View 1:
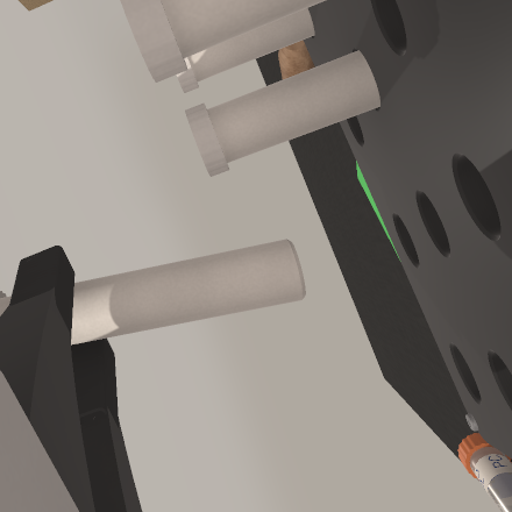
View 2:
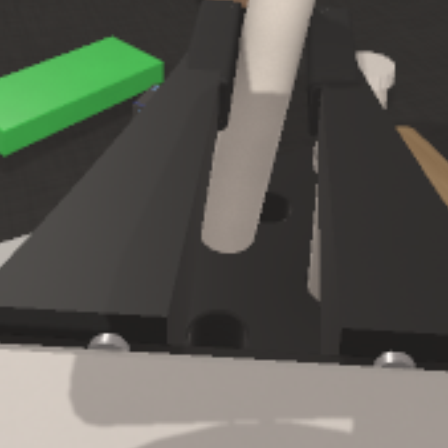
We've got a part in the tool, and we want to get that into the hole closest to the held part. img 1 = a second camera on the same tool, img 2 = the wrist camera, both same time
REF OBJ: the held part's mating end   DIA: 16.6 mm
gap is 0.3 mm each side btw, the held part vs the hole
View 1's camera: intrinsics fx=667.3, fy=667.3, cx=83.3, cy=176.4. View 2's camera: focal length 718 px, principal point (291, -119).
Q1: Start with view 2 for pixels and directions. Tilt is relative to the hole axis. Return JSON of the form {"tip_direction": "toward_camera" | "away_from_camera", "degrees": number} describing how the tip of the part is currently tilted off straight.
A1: {"tip_direction": "away_from_camera", "degrees": 2}
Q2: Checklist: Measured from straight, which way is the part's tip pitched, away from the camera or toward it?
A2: The tip is pitched 2° away from the camera.
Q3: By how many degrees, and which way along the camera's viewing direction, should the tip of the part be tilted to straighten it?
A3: 2° toward the camera
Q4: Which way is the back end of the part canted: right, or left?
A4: It's canted right.
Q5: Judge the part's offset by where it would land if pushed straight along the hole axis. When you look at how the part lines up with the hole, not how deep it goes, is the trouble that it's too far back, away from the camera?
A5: No
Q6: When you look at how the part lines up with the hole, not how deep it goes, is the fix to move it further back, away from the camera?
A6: Yes
